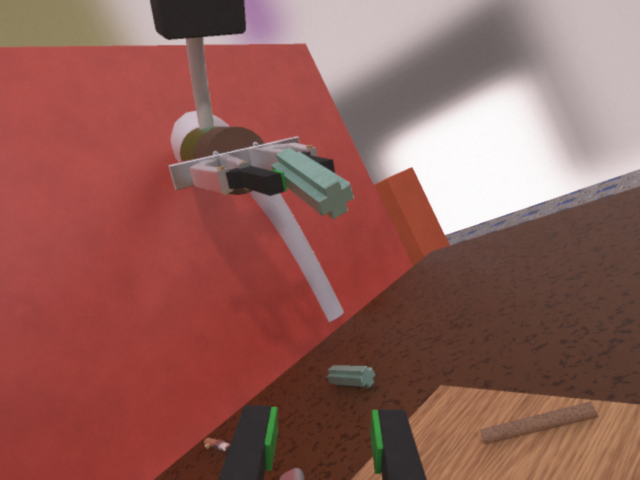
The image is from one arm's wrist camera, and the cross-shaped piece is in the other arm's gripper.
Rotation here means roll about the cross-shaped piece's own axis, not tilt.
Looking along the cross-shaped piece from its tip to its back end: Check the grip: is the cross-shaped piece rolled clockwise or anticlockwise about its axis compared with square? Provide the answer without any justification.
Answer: Anticlockwise
